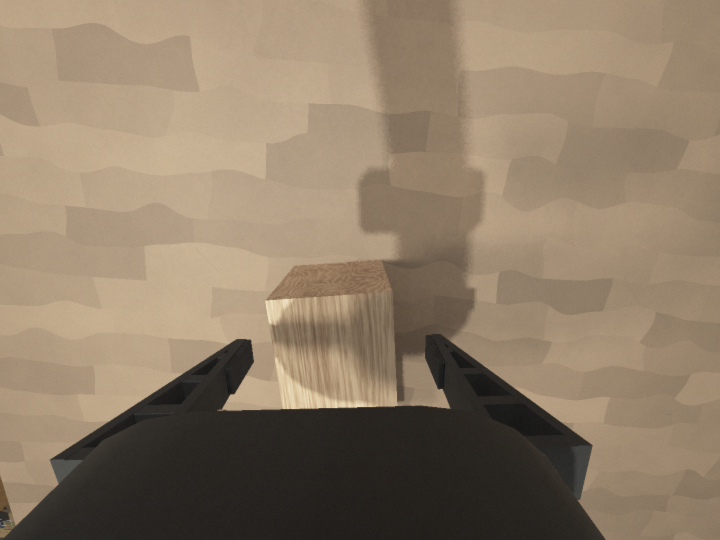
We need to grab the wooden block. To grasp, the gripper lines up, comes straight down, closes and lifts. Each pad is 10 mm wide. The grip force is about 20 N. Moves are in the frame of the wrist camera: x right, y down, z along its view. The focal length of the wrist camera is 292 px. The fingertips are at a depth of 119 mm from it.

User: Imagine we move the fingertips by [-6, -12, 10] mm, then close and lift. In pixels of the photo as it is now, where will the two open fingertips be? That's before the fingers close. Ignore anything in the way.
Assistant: [246, 317] and [405, 313]

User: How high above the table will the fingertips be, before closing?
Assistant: 68 mm

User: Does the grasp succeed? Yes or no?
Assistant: No
